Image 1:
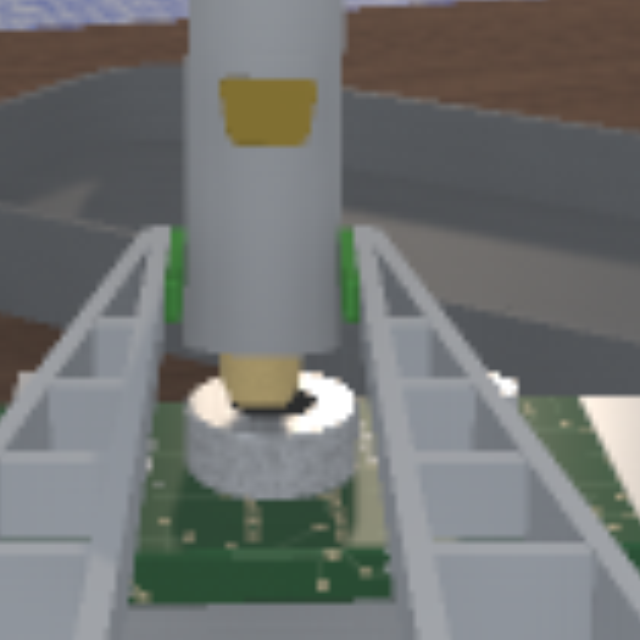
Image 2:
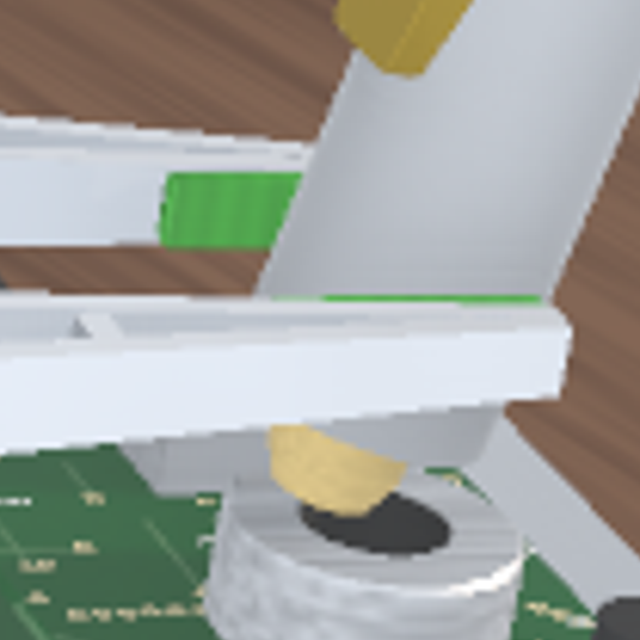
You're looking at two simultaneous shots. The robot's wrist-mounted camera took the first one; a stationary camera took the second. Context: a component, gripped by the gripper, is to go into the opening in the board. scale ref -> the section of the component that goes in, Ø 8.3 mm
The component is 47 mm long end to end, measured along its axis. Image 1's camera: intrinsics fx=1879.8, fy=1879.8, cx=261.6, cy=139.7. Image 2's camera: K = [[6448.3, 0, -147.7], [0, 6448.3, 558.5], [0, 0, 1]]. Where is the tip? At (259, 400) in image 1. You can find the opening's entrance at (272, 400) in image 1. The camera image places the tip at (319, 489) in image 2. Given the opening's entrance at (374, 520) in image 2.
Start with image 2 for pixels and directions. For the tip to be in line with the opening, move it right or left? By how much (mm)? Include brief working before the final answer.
Tip at (319, 489), opening at (374, 520)
Gap along the axis ≈ 1.4 mm
Pushed straight in, it lands at (315, 511)
Its miss has a component of 59.4 px left
Scale that way ≈ 17.17 px/mm
Offset = 59.4 / 17.17 = 3.5 mm
Answer: right, 3.5 mm

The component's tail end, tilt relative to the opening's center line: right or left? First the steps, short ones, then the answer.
Tip at (319, 489)
30 mm back along its center line: (515, 28)
If it were straight, that would be at (408, 11)
The difference has a component of 108.5 px right
At about 17.76 px/mm, that's 108.5 / 17.76 = 6.1 mm
Its tail end leans asin(6.1 / 30) = 12° that way, so its tip points left
Answer: right

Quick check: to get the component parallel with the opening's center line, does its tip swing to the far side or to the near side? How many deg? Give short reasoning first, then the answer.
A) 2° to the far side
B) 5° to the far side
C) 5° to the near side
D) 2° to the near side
If it were straight, the component would be seen about 66° from end-on
It's seen about 71° from end-on
Its tail end leans 71 - 66 = 5° to the far side, so its tip points to the near side
Answer: B

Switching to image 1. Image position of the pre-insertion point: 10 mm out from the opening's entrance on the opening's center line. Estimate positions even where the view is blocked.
(272, 310)

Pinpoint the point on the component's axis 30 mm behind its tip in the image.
(264, 108)

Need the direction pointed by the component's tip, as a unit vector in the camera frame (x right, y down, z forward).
[-0.02, 1.00, 0.05]

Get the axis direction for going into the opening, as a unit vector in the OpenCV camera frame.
[0.00, 0.96, 0.27]

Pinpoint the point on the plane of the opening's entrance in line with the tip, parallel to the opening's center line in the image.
(259, 413)

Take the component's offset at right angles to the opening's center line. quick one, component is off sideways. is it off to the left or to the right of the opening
to the left

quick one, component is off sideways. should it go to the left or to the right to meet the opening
to the right

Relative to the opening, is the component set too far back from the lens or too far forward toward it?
Too far forward toward the lens, 3.2 mm.
